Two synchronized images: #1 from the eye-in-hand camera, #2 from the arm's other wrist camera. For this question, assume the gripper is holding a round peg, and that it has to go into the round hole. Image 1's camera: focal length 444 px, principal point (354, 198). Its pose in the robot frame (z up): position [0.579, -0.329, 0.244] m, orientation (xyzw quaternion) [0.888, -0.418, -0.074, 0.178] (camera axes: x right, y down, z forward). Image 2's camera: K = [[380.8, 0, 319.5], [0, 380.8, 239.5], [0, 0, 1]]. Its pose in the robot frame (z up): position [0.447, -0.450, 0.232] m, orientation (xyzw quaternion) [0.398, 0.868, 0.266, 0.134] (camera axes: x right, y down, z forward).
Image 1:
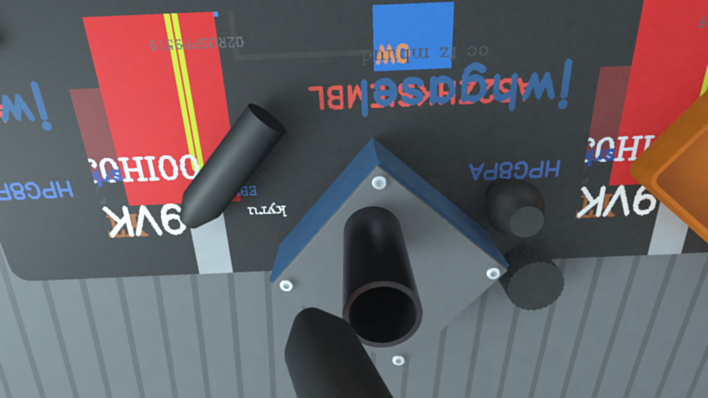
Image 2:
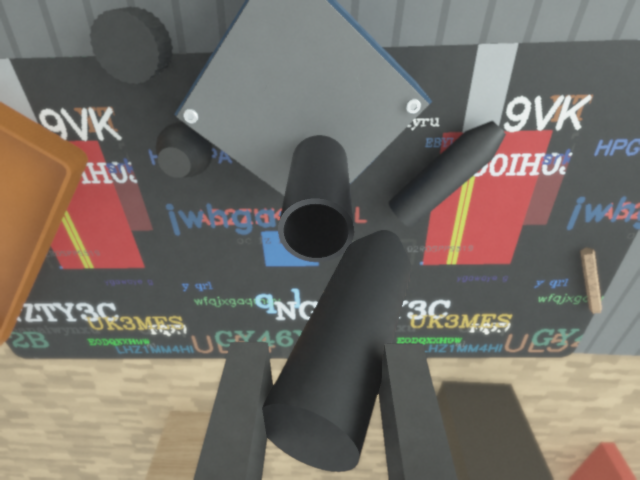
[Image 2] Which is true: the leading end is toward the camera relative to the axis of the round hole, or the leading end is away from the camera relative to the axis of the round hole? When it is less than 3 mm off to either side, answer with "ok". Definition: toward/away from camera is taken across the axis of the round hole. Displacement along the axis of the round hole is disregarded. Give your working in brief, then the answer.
Image 2: leading end at (385, 243), round hole at (316, 232)
Image 1: leading end at (309, 321), round hole at (382, 315)
Let g be the gap along the axis, d the offset away from image 2's camera, and s the offset to the right in image 2
s ≈ 25.6 mm
In image 2 it looks 2.7 mm out along the axis: 0.55 g + 0.82 d - 0.13 s = 2.7
In image 1 it looks -0.8 mm out along the axis: 0.6 g - 0.8 d = -0.8
Solving: g = 4.5 mm, d = 4.4 mm
Final answer: away
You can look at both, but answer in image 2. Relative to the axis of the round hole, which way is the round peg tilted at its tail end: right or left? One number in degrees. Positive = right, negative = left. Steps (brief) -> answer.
Leading end at (385, 243)
50 mm back along its center line: (344, 344)
If it were straight, that would be at (409, 352)
The difference has a component of 63.1 px left
At about 3.79 px/mm, that's 63.1 / 3.79 = 16.6 mm
Its tail end leans asin(16.6 / 50) = 19° that way, so its leading end points right
Final answer: -19
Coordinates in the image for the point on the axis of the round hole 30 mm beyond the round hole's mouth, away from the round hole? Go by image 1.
(390, 378)
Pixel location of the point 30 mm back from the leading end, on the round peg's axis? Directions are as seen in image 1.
(336, 381)
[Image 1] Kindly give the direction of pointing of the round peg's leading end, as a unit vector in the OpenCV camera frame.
[-0.35, -0.34, 0.87]
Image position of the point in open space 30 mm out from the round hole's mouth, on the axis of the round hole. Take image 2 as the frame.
(313, 284)
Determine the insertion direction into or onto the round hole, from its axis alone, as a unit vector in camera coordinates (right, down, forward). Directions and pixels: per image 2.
[0.02, -0.57, 0.82]
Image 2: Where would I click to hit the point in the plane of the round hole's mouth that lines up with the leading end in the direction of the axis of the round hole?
(384, 236)
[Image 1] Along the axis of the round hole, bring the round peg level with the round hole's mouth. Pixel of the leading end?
(310, 313)
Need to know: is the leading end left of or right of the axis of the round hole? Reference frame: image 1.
left
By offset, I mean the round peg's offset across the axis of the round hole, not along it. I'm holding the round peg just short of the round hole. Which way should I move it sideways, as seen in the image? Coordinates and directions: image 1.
Right.
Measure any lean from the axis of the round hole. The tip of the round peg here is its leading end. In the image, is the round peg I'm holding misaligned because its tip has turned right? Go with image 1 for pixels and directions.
No
